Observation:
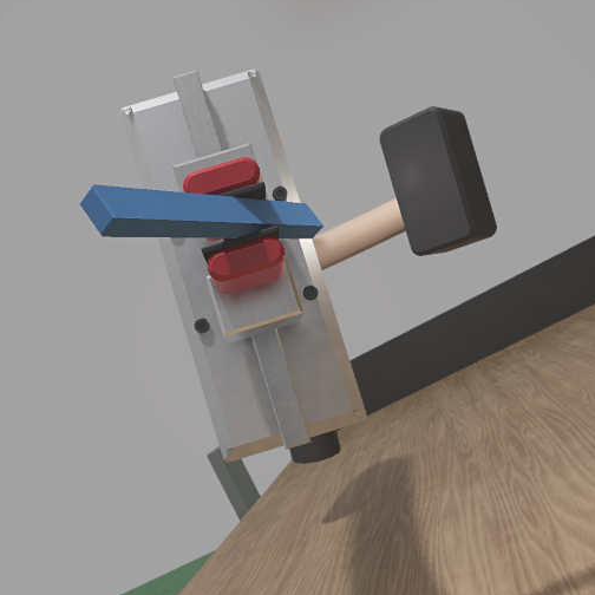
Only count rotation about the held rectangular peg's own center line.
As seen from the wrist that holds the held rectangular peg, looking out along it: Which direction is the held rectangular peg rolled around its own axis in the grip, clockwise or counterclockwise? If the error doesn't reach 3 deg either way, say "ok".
clockwise
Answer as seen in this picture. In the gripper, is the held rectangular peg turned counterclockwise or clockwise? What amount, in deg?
counterclockwise, 22 deg
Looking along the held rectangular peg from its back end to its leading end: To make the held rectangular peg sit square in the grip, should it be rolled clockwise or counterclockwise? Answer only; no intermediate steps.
counterclockwise
